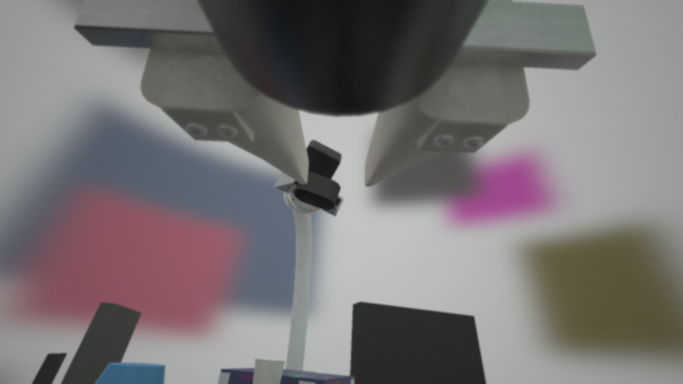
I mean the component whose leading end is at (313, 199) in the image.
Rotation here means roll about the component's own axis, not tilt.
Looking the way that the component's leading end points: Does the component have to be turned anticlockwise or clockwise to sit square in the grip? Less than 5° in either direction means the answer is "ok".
anticlockwise

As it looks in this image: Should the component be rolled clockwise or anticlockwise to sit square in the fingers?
clockwise

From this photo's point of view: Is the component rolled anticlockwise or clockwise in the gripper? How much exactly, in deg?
anticlockwise, 12.6°

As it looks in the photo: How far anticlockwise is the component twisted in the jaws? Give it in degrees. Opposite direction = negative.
12.6
